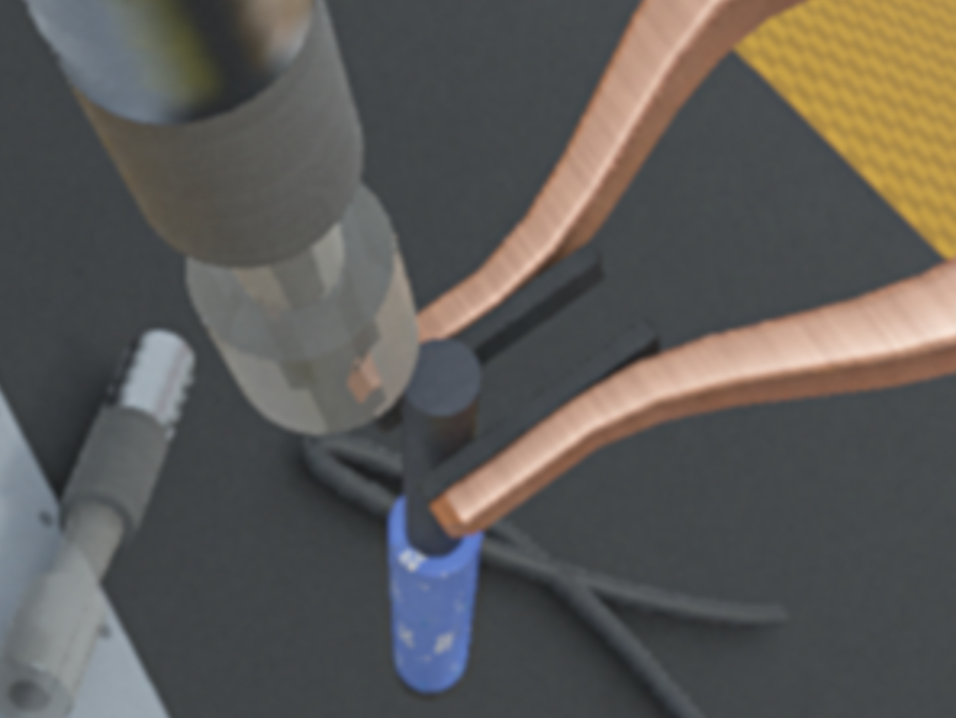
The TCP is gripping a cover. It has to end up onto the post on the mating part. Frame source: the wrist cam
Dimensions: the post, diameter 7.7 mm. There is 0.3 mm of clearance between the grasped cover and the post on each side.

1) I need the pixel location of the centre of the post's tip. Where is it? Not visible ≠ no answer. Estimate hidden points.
(440, 376)

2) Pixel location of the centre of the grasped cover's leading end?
(325, 341)

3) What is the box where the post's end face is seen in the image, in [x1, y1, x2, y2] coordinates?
[401, 337, 480, 415]

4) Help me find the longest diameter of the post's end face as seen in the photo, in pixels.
80 px

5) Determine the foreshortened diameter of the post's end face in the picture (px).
77 px

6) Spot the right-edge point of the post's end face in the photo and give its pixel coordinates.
(480, 374)

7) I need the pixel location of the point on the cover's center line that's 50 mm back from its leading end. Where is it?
(245, 151)

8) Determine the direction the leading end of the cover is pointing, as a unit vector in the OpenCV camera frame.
[0.08, 0.43, 0.90]

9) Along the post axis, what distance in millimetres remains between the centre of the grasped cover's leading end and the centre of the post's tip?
11.4 mm

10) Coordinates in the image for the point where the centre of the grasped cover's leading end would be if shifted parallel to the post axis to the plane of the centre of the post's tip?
(329, 374)

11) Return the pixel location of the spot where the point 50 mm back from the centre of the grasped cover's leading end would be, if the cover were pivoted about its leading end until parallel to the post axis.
(301, 145)

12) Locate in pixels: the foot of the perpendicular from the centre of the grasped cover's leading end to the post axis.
(442, 342)

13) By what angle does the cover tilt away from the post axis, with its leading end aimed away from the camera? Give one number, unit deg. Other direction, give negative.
0

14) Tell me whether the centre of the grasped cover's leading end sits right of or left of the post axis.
left

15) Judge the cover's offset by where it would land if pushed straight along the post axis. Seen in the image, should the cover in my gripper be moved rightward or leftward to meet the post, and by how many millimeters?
Rightward, 10.8 mm

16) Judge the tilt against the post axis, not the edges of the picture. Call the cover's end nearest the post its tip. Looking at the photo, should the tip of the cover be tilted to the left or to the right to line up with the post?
To the left.
